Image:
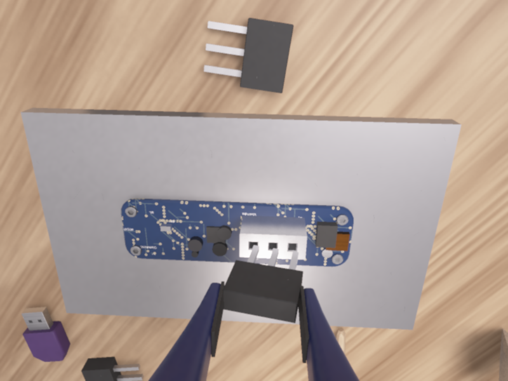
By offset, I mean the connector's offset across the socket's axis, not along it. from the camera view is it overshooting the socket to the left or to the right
to the right

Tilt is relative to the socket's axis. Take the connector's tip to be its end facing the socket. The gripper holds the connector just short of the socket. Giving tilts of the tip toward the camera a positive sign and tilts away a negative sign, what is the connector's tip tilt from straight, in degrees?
+3°

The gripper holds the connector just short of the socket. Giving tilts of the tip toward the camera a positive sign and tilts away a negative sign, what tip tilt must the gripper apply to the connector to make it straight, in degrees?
-3°

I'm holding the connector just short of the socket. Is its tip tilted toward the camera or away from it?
Toward the camera.

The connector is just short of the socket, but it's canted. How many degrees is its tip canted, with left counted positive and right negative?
-10°

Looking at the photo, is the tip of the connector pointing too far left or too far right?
It's pointing too far right.

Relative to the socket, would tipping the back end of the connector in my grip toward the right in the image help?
Yes
